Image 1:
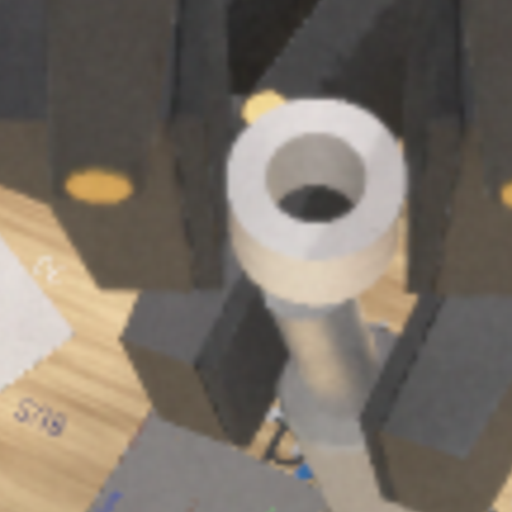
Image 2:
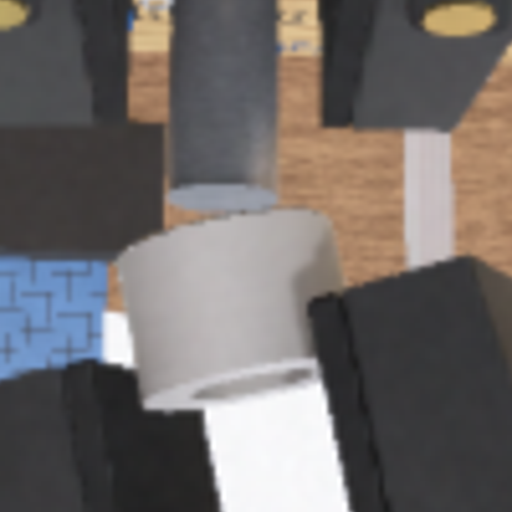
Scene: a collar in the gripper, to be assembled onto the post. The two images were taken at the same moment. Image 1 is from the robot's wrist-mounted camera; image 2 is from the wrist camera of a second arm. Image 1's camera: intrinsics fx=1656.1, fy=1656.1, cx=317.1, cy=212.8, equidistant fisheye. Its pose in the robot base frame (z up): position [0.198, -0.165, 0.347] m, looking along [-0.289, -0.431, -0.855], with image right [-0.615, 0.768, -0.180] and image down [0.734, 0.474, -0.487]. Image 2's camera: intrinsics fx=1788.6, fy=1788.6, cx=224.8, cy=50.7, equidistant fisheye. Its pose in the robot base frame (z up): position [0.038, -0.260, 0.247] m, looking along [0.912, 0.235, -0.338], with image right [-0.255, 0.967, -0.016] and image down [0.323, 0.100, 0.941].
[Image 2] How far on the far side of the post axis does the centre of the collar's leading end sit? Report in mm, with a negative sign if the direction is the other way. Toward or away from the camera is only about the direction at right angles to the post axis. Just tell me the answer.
-3.7
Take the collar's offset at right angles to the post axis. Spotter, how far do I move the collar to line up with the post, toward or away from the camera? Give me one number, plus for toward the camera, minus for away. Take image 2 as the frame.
-3.7 mm
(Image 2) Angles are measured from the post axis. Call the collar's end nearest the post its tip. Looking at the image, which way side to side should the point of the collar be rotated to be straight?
Right
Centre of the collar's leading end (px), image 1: (315, 227)
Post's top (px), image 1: (305, 281)
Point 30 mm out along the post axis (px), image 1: (232, 103)
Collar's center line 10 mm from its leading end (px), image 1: (316, 179)
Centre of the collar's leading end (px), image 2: (223, 240)
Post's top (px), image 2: (222, 198)
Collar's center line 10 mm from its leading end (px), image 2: (251, 379)
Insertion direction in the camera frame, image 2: [0.02, -0.94, 0.34]
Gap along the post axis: 4.0 mm
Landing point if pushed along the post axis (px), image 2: (224, 185)
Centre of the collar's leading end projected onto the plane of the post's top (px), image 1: (323, 248)
